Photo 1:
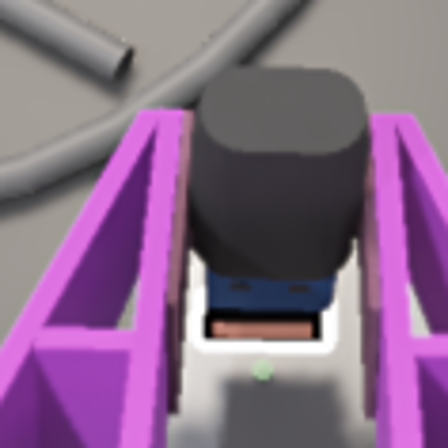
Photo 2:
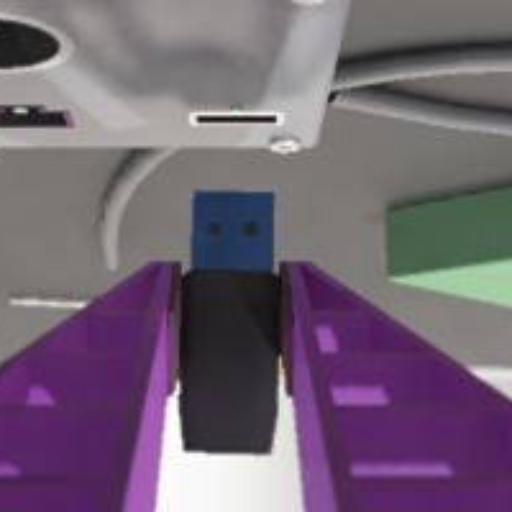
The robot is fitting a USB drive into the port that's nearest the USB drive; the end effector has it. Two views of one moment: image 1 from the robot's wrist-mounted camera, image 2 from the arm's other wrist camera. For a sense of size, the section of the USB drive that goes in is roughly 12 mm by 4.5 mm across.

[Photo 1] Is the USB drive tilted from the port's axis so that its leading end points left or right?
Left

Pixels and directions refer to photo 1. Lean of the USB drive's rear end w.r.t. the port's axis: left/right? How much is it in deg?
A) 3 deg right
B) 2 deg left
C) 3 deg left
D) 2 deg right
D

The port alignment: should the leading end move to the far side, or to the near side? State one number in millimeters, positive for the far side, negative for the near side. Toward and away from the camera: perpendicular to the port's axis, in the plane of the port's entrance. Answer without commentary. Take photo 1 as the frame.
1.2
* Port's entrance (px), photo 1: (263, 319)
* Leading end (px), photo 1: (268, 286)
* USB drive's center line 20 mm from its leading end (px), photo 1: (275, 201)
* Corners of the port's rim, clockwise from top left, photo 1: (202, 295), (325, 297), (325, 344), (201, 341)
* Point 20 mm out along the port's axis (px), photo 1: (264, 241)
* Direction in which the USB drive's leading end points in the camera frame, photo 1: [-0.02, 0.56, 0.83]
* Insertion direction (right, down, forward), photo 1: [0.00, 0.56, 0.83]
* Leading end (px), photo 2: (233, 194)
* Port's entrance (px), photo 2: (236, 119)
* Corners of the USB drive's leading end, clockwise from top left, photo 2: (192, 189), (274, 191), (273, 199), (193, 197)
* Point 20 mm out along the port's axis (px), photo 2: (236, 249)
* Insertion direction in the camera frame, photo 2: [0.00, -0.98, 0.20]
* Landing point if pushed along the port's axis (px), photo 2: (233, 116)
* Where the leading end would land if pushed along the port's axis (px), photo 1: (268, 331)
